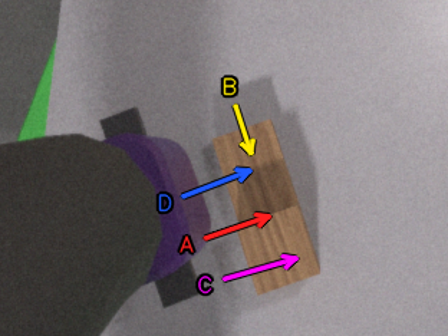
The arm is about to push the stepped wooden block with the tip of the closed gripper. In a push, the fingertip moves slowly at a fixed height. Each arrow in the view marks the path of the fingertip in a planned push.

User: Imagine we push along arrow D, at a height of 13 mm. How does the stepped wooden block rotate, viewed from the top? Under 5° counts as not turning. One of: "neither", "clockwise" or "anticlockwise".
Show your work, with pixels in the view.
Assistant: The push goes from (183, 196) to (249, 170).
In the view, it goes mostly right.
The center of mass is at (269, 216).
The push's line passes above the center of mass.
Pushing right, above the center of mass, turns it clockwise.
Answer: clockwise
